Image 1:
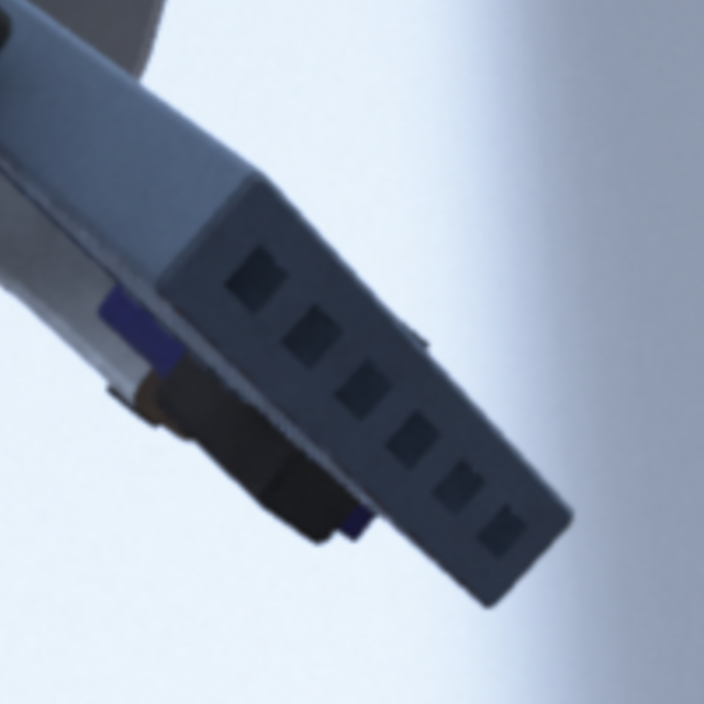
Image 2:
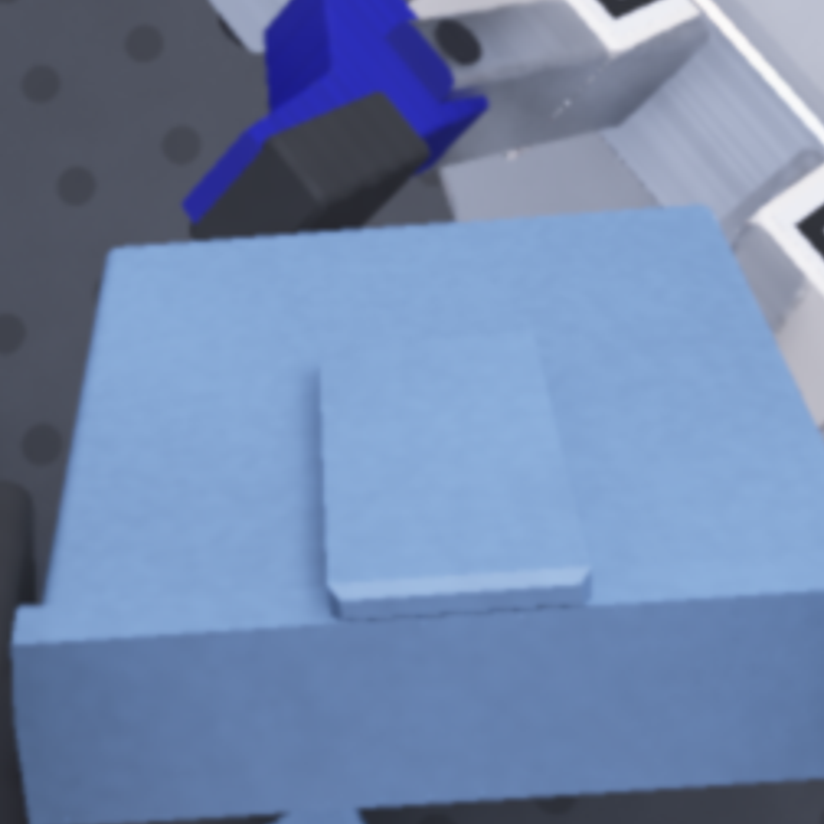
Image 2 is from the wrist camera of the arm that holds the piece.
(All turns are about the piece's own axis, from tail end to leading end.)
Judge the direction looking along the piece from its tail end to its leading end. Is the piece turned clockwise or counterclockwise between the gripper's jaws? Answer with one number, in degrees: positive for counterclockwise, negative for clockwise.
+5.4
